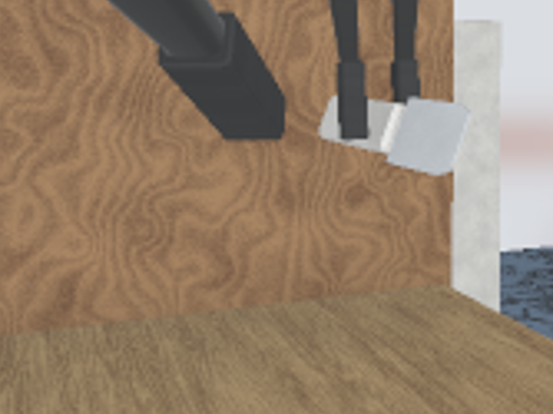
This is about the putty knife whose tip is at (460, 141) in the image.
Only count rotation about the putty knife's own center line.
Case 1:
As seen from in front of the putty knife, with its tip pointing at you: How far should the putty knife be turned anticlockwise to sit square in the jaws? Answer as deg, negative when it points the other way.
23
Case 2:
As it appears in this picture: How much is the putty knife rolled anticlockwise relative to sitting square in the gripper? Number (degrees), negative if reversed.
-23
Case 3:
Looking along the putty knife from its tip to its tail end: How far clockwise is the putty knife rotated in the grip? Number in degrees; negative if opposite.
23
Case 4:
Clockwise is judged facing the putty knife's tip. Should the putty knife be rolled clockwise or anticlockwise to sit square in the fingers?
anticlockwise
